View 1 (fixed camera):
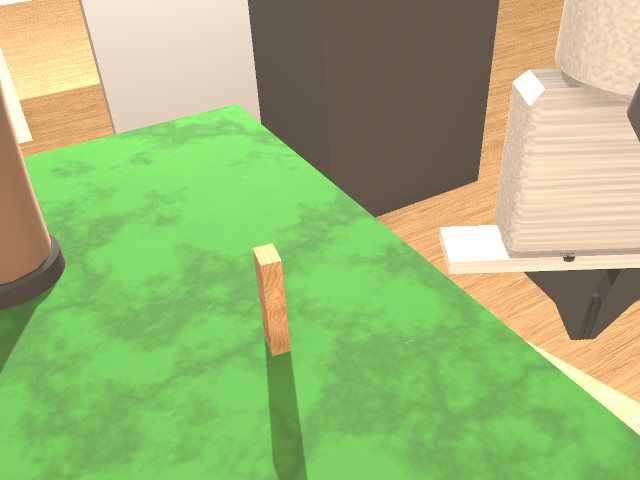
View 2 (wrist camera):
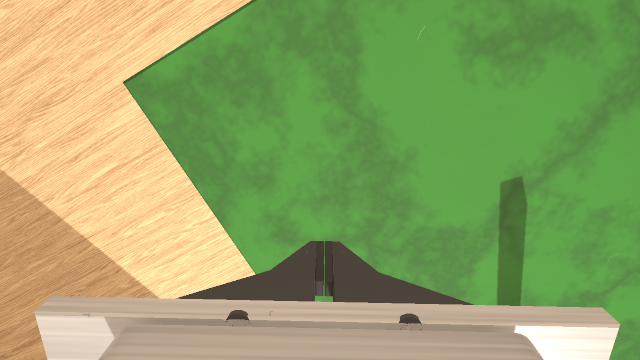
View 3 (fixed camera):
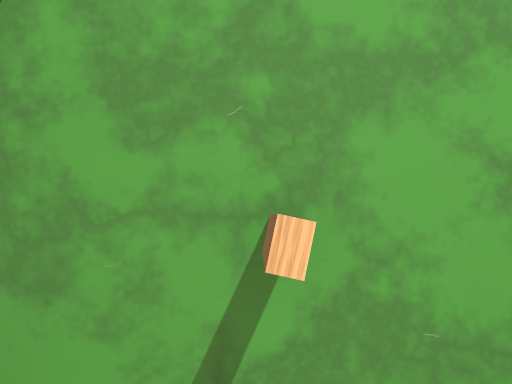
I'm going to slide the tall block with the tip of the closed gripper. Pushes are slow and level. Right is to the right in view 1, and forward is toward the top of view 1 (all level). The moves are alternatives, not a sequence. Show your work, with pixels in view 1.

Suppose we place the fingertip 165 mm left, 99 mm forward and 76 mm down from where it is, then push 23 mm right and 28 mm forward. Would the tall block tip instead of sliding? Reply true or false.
Center of mass: (272, 301)
Path: (230, 320) to (271, 290)
The push is 55 mm up, and the edge of the base is 10 mm past the center of mass.
Tipping takes table friction over about 0.2, and most tables have more.
Answer: true

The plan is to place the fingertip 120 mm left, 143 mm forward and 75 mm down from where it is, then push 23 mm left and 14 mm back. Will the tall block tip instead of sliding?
Center of mass: (272, 301)
Path: (304, 272) to (268, 287)
The push is 56 mm up, and the edge of the base is 7 mm past the center of mass.
Tipping takes table friction over about 0.1, and most tables have more.
Answer: Yes
